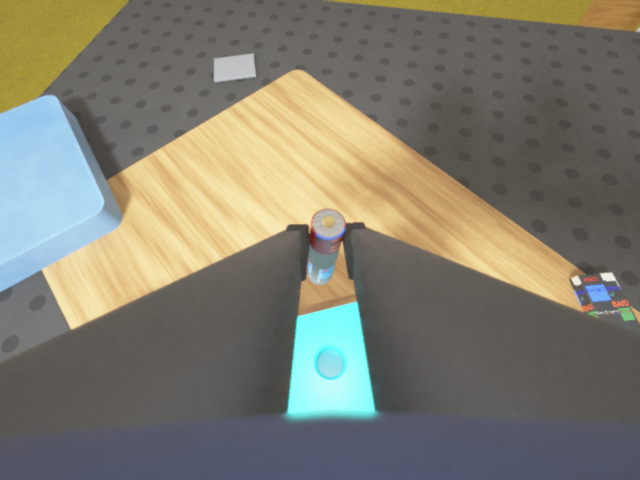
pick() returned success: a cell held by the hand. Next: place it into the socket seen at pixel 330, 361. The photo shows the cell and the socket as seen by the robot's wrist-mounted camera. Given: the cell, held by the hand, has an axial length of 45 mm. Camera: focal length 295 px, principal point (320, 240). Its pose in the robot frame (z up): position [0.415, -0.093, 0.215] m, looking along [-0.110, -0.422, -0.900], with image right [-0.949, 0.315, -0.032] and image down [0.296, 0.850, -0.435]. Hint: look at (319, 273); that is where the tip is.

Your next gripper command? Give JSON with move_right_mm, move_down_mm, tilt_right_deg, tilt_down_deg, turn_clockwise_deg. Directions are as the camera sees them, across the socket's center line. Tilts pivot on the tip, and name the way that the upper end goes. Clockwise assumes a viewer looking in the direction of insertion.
{"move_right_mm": 4.0, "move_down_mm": 34.4, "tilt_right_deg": -5, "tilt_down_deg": 0, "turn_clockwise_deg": 0}
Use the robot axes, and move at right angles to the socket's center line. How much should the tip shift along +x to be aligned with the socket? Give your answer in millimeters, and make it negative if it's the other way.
7
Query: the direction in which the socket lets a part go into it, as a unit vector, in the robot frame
[0.00, 0.00, -1.00]
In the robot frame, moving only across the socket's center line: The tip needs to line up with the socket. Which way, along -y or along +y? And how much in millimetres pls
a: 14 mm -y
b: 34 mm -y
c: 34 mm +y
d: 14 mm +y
c
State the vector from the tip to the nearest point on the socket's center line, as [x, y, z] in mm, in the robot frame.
[7.1, 34.0, 0.0]
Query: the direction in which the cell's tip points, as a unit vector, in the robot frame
[0.08, -0.03, -1.00]
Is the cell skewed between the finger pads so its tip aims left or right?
left
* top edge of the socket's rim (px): (330, 346)
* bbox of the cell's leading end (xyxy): [308, 262, 331, 284]
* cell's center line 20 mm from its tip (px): (323, 254)
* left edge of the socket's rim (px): (316, 361)
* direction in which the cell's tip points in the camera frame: [-0.06, 0.44, 0.90]
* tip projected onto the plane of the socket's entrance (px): (320, 279)
